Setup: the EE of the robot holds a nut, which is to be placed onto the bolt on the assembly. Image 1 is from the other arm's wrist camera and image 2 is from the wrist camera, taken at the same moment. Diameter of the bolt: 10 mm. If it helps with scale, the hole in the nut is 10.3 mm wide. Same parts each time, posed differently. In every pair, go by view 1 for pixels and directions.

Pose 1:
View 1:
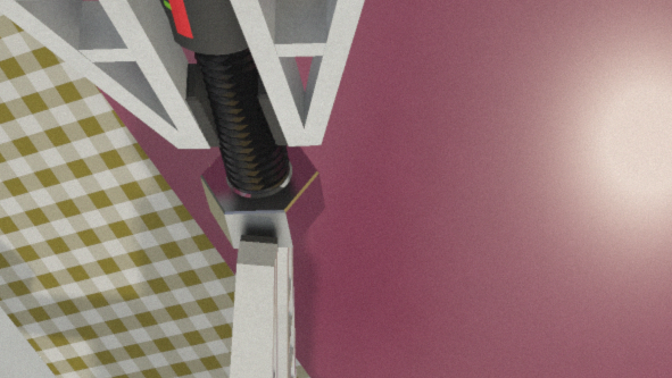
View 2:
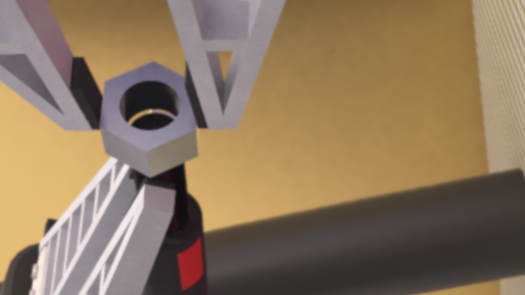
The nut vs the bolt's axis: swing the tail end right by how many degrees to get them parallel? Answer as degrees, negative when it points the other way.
-0.1
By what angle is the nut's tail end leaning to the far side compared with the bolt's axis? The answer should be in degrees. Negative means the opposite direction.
0.0
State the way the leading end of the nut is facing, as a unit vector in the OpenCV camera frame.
[-0.03, -0.60, -0.80]
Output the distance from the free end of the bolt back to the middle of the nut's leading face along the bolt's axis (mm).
0

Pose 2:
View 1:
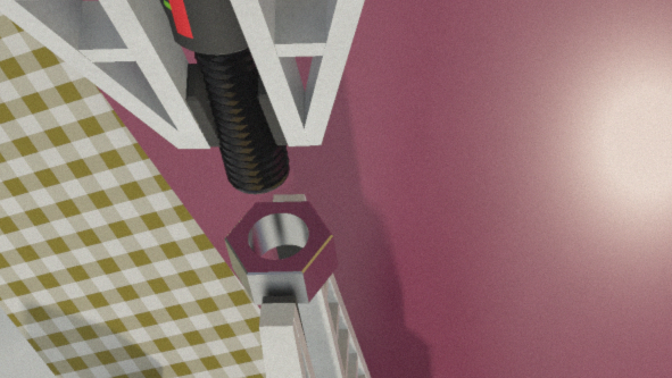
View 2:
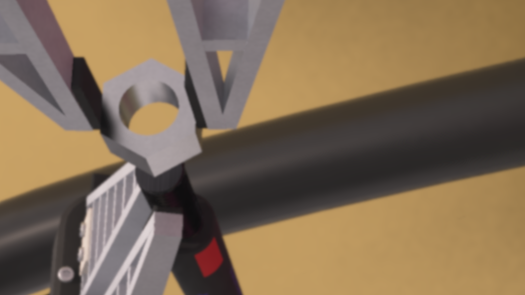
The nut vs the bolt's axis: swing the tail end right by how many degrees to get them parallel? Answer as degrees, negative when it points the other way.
0.1
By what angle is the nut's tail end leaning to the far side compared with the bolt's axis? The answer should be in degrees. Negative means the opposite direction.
0.0
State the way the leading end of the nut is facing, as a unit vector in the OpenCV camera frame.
[-0.03, -0.60, -0.80]
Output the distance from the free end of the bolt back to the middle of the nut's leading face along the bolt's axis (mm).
19

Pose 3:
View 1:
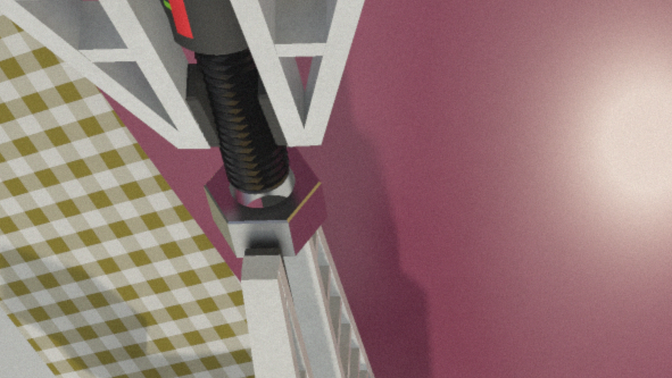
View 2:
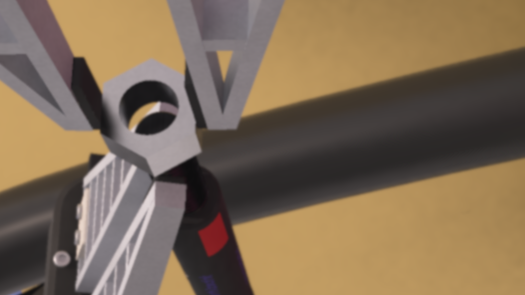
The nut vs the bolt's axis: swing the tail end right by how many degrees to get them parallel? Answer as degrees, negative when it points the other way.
0.0
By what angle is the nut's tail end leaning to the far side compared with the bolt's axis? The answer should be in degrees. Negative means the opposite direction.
0.0
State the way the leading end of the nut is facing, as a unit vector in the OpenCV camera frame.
[-0.03, -0.60, -0.80]
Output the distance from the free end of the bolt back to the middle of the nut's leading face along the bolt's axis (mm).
2

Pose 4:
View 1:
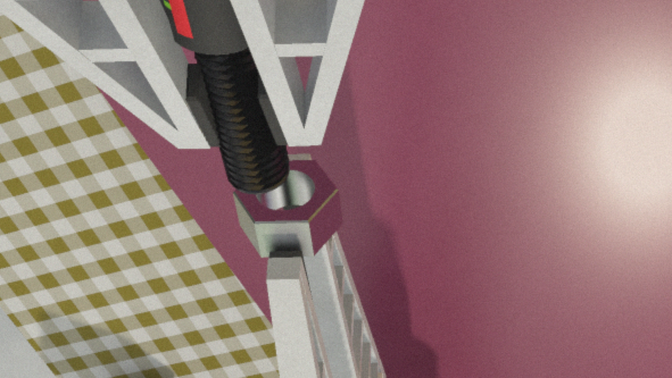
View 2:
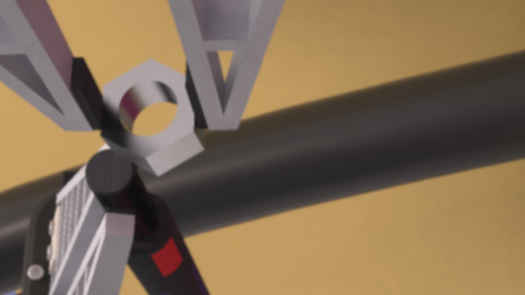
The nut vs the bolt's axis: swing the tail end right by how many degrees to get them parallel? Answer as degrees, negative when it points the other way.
1.5
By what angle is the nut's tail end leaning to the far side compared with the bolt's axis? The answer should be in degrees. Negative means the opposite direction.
-4.8
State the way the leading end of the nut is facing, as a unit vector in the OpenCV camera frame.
[-0.03, -0.67, -0.75]
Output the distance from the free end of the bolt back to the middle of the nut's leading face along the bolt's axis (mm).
19

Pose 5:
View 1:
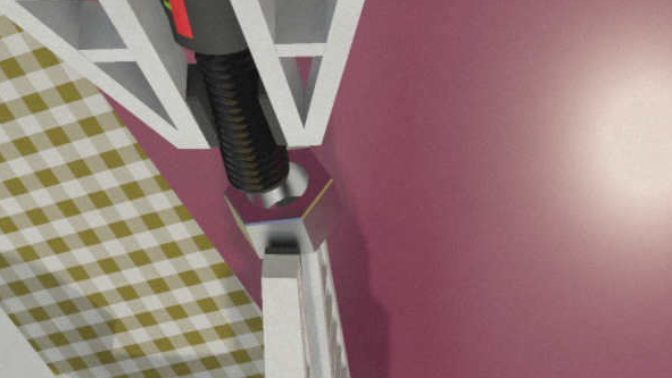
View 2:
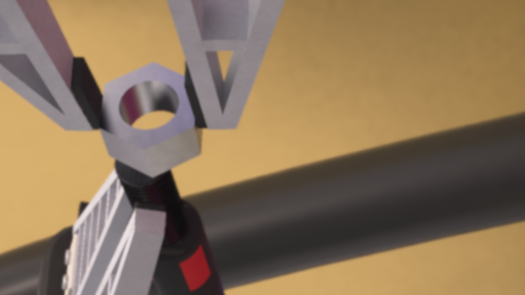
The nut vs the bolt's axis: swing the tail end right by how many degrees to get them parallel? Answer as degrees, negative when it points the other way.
-6.8
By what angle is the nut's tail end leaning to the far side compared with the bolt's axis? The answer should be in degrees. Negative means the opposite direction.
-2.2
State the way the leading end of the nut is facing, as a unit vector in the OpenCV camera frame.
[-0.16, -0.60, -0.79]
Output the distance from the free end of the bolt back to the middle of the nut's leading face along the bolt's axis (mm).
8
